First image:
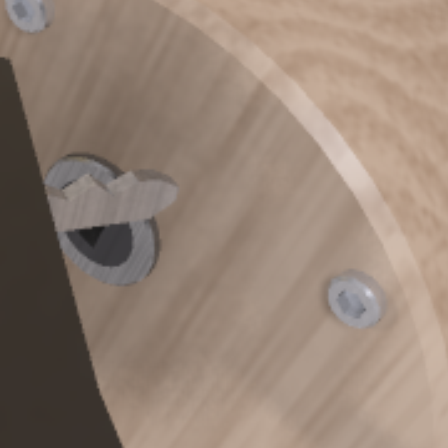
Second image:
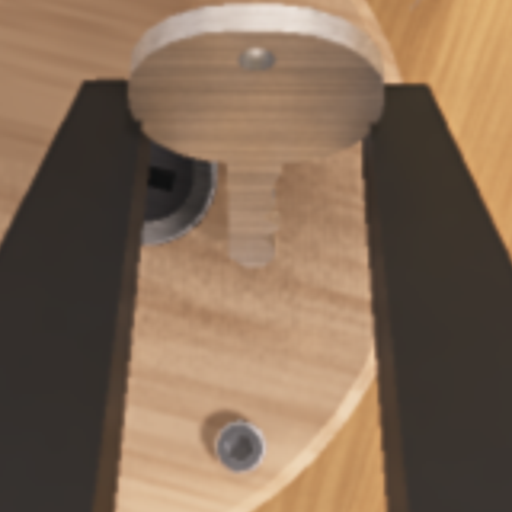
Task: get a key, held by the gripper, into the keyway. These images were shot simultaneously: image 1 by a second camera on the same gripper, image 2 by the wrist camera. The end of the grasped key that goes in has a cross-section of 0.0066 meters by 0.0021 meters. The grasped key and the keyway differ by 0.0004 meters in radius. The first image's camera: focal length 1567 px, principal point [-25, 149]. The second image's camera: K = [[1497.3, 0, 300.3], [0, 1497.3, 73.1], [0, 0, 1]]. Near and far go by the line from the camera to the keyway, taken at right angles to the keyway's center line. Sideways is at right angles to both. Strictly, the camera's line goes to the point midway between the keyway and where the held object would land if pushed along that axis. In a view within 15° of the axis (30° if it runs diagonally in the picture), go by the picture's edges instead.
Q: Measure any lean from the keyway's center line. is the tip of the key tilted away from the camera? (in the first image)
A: no

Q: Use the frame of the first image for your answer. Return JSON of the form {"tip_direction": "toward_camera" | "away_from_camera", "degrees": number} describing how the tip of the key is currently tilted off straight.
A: {"tip_direction": "toward_camera", "degrees": 8}

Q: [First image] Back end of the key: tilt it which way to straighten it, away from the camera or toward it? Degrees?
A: Toward the camera, 8°

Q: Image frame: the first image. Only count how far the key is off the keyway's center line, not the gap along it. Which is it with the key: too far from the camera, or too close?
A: Too close to the camera, 18.6 mm.

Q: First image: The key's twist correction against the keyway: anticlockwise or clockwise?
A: The twist correction is clockwise.

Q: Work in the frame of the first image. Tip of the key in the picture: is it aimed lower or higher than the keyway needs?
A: lower

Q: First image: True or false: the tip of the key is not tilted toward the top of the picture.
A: True

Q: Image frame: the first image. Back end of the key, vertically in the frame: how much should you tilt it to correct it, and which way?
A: 24°, down
